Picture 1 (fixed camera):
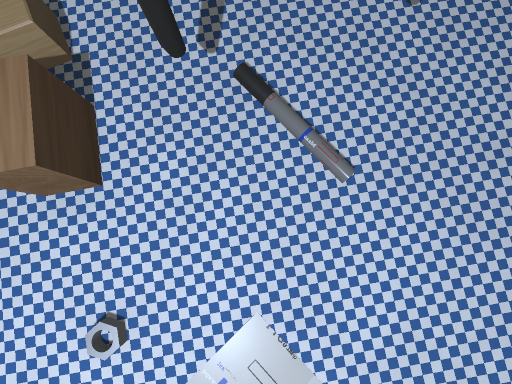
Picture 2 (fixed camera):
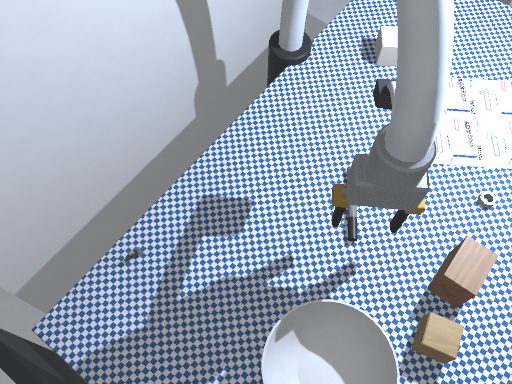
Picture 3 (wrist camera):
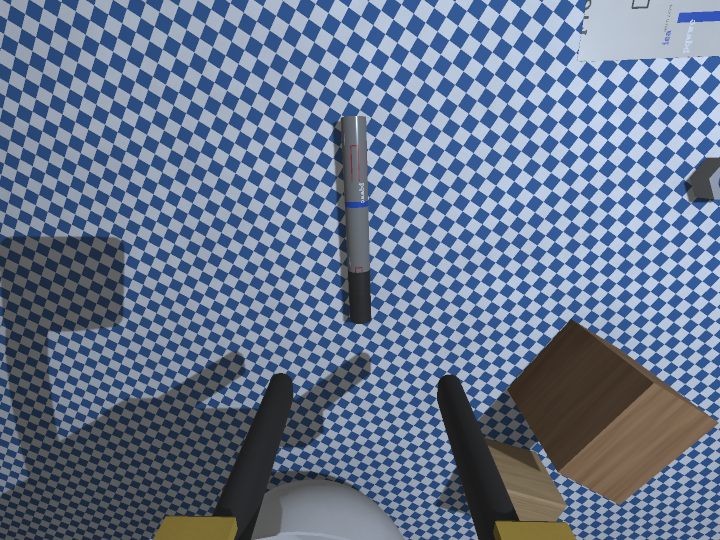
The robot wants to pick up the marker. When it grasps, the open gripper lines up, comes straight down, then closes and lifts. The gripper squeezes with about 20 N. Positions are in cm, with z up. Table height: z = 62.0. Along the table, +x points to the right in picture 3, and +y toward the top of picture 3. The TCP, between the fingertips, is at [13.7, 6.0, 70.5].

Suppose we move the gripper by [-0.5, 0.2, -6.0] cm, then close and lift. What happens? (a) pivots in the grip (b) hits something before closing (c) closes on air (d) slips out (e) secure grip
c
